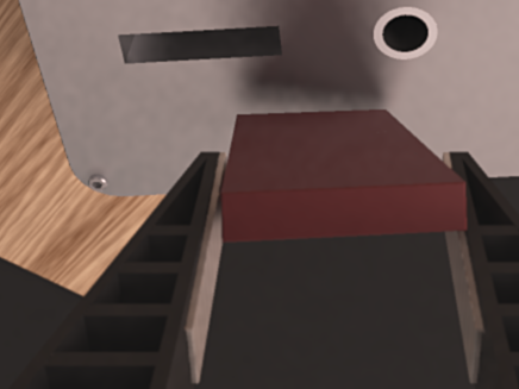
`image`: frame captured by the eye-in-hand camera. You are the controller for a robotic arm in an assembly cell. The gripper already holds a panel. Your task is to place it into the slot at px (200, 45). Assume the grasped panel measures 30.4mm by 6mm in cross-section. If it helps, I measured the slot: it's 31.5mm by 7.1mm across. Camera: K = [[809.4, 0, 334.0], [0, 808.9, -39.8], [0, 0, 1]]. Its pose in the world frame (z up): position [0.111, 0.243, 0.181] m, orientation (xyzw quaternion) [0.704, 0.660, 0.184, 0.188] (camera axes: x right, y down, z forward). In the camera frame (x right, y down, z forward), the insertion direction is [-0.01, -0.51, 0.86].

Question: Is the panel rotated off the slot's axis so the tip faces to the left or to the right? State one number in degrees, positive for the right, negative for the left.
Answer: 0
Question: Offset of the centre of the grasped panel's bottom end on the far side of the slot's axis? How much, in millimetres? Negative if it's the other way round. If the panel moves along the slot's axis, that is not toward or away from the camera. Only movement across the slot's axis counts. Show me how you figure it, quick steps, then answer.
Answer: Tip at [312, 126], slot at [200, 45]
Gap along the axis ≈ 3.9 mm
Pushed straight in, it lands at [312, 113]
Its miss has a component of 57.5 px further from the camera
Scale that way ≈ 3.88 px/mm
Offset = 57.5 / 3.88 = 14.8 mm
=> 14.8
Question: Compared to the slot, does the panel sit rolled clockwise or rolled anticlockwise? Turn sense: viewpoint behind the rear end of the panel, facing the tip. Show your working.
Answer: Across its tip, its midline runs from [237, 129] to [386, 123]
Matched to the slot, that would run from [237, 134] to [385, 118]
So it's rolled about 4° clockwise
=> clockwise
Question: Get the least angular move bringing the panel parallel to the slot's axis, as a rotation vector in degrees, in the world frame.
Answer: [7, 32, 0]
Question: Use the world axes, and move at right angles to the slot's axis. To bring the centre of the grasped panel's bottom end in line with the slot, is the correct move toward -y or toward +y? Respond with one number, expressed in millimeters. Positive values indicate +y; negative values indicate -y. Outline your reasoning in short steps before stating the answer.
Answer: Move to the right ≈ -23.9 mm, along [0.19, 0.98, 0.00]
Move further from the camera ≈ -14.8 mm, along [0.98, -0.19, 0.00]
y: -23.9 × 0.98 + -14.8 × -0.19 = -20.6 mm
=> -20.6
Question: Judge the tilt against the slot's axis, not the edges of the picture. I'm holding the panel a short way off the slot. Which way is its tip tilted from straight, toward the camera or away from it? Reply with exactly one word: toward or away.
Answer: away
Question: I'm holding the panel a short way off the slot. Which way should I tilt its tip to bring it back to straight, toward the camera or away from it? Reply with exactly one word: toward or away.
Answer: toward
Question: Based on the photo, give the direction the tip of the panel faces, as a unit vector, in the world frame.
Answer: [0.54, -0.11, -0.84]
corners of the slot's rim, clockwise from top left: [117, 34], [278, 25], [282, 55], [124, 63]
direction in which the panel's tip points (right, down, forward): [-0.09, 0.04, 1.00]
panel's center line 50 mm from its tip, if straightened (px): [308, 353]
